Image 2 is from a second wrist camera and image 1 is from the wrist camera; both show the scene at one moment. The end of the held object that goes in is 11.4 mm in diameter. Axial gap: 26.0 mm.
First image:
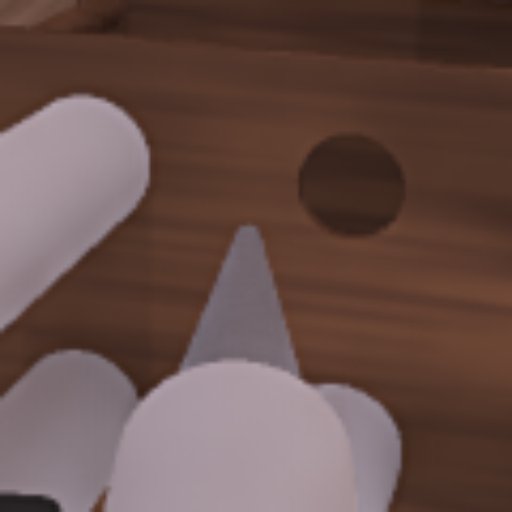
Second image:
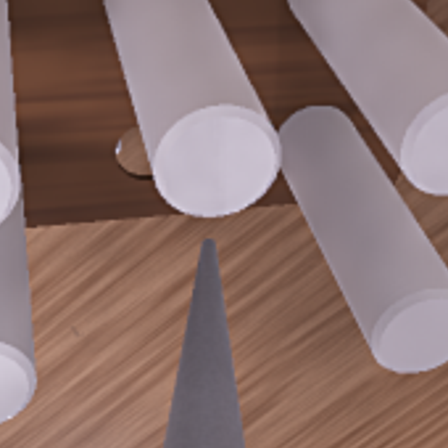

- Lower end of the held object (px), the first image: (248, 236)
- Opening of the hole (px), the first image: (350, 187)
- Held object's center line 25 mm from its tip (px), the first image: (242, 334)
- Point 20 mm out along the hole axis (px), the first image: (316, 241)
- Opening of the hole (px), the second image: (149, 152)
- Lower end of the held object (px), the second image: (208, 244)
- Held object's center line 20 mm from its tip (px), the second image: (206, 330)
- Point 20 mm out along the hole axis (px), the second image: (168, 216)
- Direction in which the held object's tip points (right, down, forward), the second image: [0.01, -0.53, 0.85]
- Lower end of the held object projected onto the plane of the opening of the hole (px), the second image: (179, 157)
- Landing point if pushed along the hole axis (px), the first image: (302, 166)
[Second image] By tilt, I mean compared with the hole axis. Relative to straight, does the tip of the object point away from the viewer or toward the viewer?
away
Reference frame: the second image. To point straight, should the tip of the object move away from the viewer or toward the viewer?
toward
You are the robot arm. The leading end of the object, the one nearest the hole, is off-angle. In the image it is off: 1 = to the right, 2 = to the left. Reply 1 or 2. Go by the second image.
1
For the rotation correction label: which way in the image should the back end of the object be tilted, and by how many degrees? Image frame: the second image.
Right, 12°
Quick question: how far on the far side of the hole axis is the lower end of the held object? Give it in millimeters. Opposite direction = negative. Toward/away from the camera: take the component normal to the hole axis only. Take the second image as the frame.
3.1
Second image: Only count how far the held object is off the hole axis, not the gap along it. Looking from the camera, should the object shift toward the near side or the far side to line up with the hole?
Near side
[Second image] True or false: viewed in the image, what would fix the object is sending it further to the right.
False
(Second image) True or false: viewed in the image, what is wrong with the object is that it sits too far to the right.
True
